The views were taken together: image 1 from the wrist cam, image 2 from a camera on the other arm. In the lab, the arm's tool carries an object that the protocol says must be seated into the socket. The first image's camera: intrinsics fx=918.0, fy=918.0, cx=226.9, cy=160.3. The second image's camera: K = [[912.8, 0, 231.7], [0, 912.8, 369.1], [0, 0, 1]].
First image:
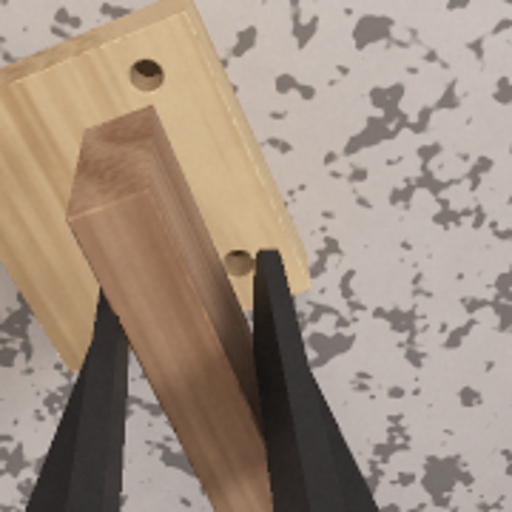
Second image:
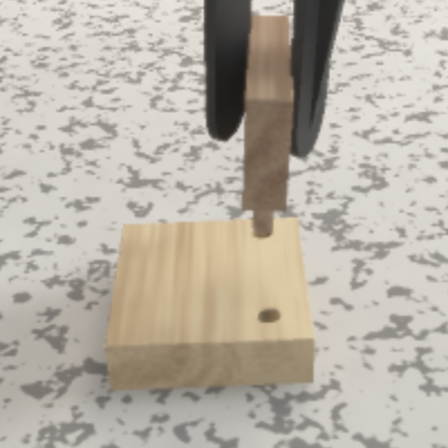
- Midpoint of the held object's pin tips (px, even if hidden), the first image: (189, 245)
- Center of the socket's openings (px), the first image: (194, 175)
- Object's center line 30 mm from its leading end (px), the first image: (193, 346)
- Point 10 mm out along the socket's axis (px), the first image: (193, 198)
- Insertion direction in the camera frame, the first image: [-0.01, -0.43, 0.90]
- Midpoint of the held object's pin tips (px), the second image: (263, 188)
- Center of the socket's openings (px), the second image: (264, 271)
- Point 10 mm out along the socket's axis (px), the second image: (264, 243)
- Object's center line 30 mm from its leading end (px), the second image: (267, 88)
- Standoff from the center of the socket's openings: 28.4 mm
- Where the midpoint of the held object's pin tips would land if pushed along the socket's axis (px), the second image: (264, 270)
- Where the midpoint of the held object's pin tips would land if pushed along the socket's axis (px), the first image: (193, 174)

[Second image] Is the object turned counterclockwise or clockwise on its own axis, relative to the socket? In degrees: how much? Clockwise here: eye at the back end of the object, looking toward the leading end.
Clockwise, 2.7°

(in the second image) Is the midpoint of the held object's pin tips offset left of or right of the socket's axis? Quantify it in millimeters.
Left, 0.1 mm

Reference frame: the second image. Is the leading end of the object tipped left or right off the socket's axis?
Left

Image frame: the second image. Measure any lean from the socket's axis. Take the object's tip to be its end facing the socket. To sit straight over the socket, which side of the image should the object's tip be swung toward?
Right

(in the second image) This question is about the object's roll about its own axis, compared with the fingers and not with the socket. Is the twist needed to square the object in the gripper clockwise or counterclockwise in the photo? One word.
clockwise

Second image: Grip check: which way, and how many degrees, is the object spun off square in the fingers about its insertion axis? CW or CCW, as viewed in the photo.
CCW 21.6°

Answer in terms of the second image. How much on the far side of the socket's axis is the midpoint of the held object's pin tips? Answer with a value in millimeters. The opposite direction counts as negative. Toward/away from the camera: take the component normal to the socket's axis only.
0.3

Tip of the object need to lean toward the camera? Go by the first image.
Yes
